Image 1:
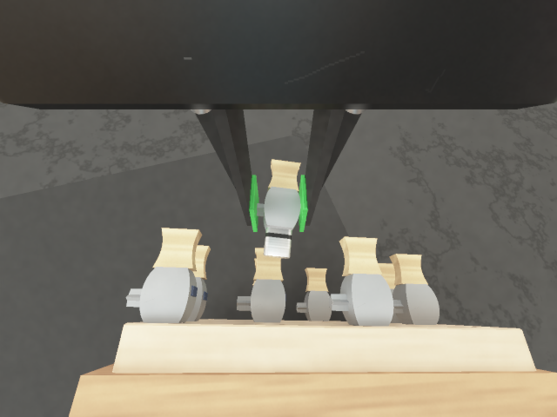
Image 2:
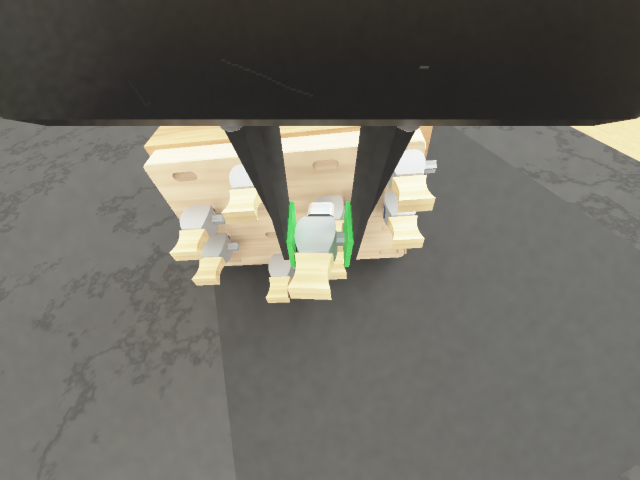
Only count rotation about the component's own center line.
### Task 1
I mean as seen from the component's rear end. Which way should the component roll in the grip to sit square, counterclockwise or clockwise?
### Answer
clockwise
